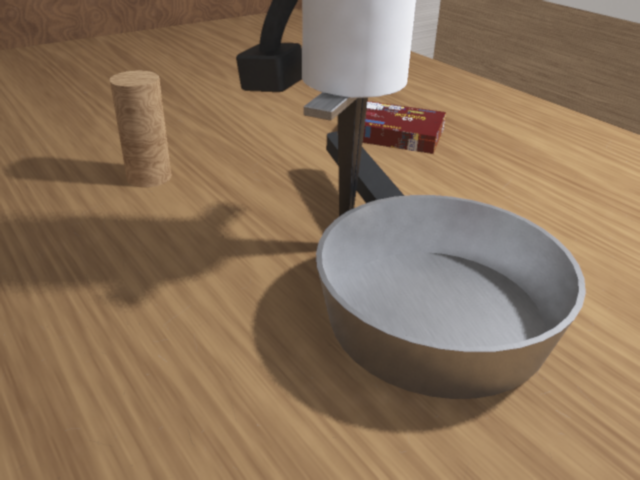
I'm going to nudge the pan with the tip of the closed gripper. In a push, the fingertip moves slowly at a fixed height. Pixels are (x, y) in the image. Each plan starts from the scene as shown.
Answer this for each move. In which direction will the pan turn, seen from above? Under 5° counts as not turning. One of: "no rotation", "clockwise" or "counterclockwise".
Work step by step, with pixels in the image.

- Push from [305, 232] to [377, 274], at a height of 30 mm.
Center of mass: [434, 289]
Looking along the push, its line passes 31 mm right of the center of mass.
Pushing on the right turns it counterclockwise.
Answer: counterclockwise

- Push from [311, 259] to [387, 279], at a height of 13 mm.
Center of mass: [434, 289]
The line of the push goes through the center of mass.
That leaves almost no lever to turn it.
Answer: no rotation

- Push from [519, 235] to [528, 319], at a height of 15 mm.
Center of mass: [434, 289]
Looking along the push, its line passes 58 mm left of the center of mass.
Pushing on the left turns it clockwise.
Answer: clockwise

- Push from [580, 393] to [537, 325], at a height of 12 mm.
Center of mass: [434, 289]
Looking along the push, its line passes 55 mm right of the center of mass.
Pushing on the right turns it counterclockwise.
Answer: counterclockwise

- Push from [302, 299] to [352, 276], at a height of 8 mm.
Center of mass: [434, 289]
Looking along the push, its line passes 49 mm left of the center of mass.
Pushing on the left turns it clockwise.
Answer: clockwise

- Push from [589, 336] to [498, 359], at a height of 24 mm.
Center of mass: [434, 289]
Looking along the push, its line passes 75 mm left of the center of mass.
Pushing on the left turns it clockwise.
Answer: clockwise

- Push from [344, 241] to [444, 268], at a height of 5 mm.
Center of mass: [434, 289]
Looking along the push, its line passes 40 mm left of the center of mass.
Pushing on the left turns it clockwise.
Answer: clockwise

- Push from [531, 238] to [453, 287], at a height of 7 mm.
Center of mass: [434, 289]
Looking along the push, its line passes 1 mm left of the center of mass.
That leaves almost no lever to turn it.
Answer: no rotation
